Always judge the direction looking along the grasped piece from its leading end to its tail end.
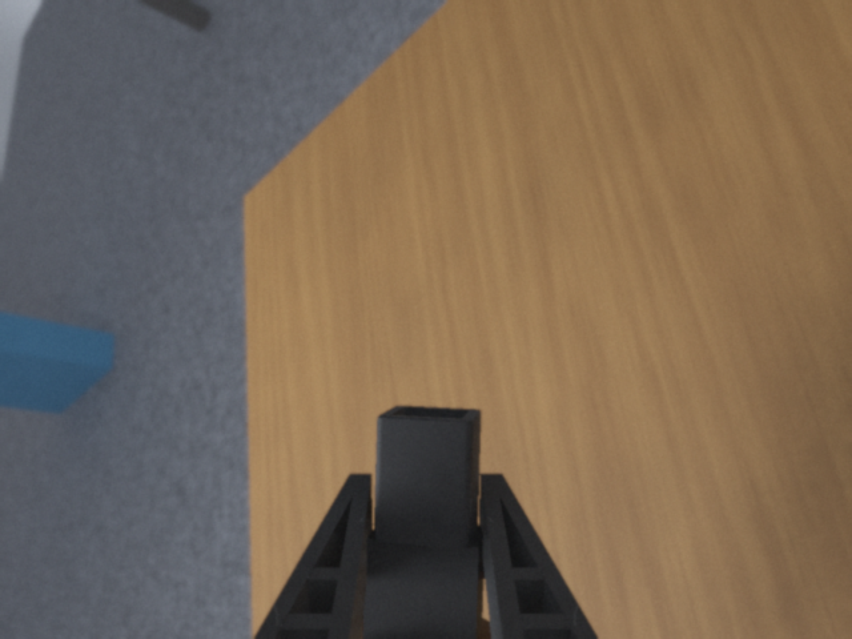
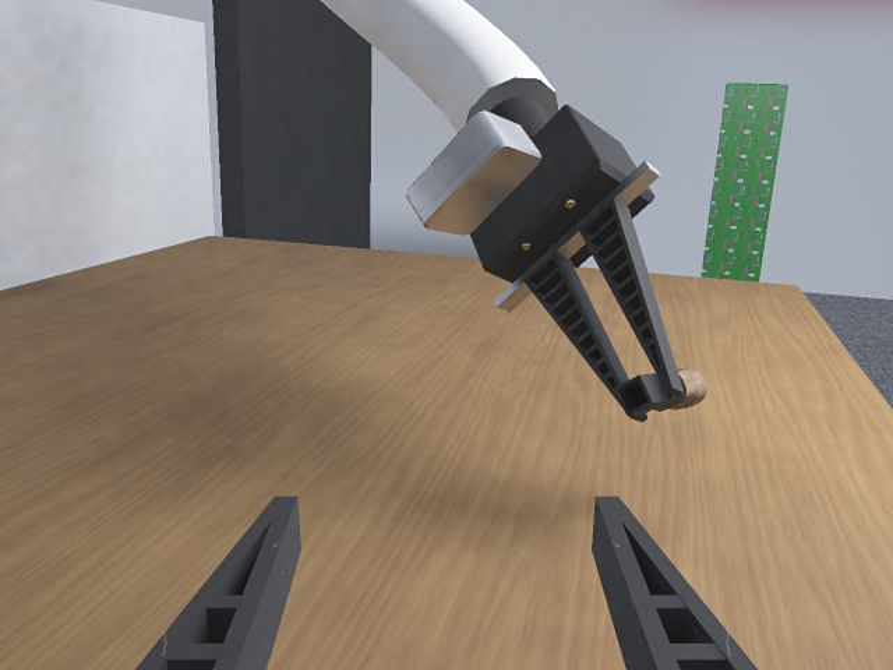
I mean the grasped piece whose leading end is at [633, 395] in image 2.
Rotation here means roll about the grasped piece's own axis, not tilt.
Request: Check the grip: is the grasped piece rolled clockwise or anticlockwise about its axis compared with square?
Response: clockwise
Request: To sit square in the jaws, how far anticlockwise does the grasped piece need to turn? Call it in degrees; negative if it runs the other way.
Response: 10
